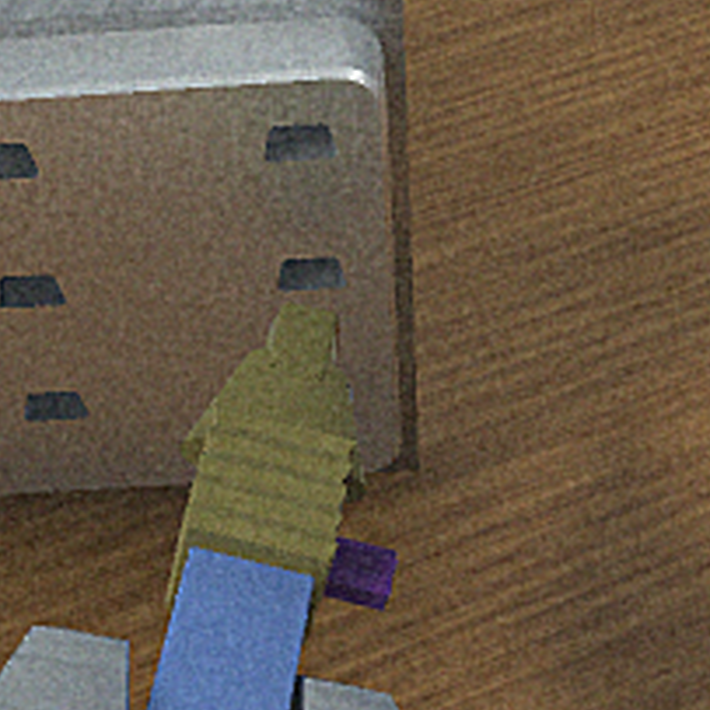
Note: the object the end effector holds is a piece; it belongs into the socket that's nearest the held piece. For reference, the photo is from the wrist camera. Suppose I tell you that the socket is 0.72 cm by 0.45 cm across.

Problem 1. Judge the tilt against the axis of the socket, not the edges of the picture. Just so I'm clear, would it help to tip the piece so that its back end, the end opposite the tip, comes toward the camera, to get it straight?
No
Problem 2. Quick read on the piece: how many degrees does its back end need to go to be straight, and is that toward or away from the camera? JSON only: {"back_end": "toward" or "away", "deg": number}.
{"back_end": "away", "deg": 5.4}
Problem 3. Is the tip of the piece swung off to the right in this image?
Yes.
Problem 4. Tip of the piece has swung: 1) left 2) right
2
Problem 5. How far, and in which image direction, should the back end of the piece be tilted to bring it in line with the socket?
9.6° to the right
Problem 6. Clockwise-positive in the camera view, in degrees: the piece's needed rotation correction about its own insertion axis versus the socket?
-14.4°
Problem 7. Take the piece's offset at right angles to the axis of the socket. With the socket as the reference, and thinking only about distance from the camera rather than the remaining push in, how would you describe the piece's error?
Closer to the camera than the target
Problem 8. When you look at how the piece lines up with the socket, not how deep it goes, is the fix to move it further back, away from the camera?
Yes
